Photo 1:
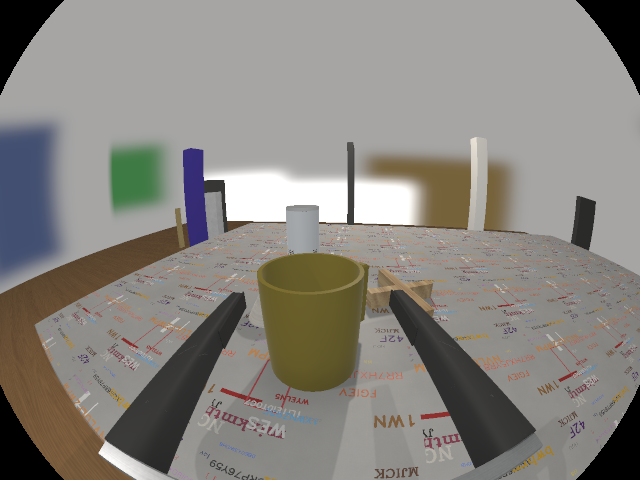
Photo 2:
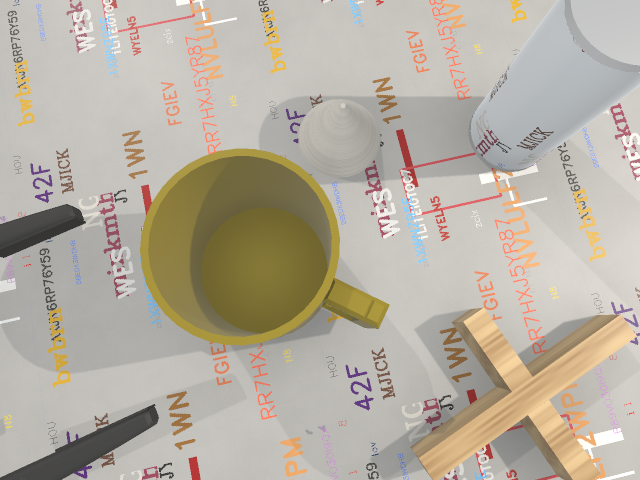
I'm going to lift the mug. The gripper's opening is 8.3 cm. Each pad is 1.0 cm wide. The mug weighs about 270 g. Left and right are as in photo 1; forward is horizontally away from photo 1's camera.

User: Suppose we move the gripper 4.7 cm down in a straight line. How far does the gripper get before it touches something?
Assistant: All the way
